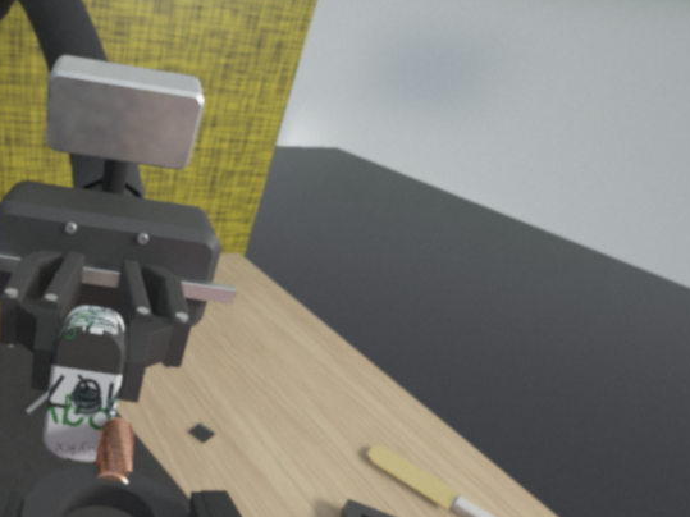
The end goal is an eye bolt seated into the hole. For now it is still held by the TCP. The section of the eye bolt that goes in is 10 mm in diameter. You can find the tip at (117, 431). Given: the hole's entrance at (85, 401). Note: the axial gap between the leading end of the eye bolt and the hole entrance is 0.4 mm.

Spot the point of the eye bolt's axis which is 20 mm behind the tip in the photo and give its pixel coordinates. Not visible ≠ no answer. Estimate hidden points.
(113, 467)

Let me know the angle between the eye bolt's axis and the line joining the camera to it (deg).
28

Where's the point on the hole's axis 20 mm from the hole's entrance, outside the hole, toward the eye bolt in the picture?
(80, 432)

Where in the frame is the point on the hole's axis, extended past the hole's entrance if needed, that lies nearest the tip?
(85, 402)

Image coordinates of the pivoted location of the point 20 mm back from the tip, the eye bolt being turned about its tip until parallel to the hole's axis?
(117, 466)

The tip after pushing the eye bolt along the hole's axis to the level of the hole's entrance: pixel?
(117, 431)

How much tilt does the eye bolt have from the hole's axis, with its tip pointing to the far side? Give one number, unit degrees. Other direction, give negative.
-2

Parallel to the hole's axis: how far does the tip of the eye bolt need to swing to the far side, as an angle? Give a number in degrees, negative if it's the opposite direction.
+2

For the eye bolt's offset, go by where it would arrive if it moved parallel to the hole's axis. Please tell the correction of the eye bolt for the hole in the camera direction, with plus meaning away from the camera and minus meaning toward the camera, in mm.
-8.6 mm

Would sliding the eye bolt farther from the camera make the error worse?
Yes
